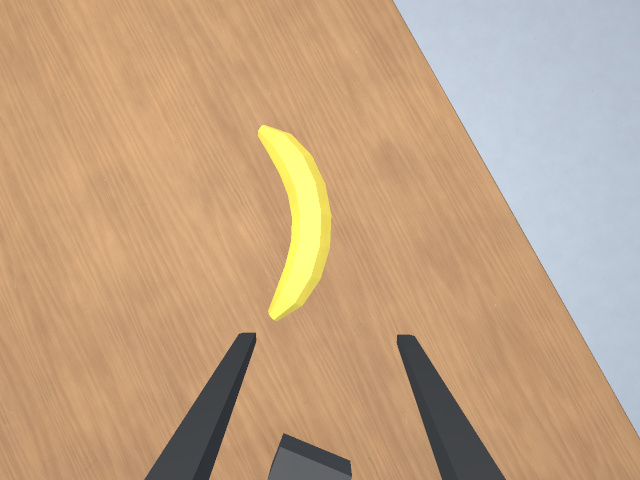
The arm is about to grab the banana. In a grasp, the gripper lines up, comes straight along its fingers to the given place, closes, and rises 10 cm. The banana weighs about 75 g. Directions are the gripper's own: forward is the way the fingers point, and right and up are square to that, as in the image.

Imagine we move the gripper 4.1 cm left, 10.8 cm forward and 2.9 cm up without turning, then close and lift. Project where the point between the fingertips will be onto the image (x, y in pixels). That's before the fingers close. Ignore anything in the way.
(273, 221)

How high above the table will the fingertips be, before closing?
1.7 cm

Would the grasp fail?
Yes

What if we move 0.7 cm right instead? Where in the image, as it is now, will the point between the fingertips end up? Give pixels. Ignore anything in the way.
(340, 337)

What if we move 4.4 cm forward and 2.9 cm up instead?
(326, 247)

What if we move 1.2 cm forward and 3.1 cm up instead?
(326, 263)

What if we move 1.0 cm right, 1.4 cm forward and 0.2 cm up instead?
(346, 317)

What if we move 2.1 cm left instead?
(279, 337)

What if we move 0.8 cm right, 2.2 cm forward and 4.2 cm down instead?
(339, 379)

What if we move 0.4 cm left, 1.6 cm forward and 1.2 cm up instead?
(318, 296)

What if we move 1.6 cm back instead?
(326, 360)
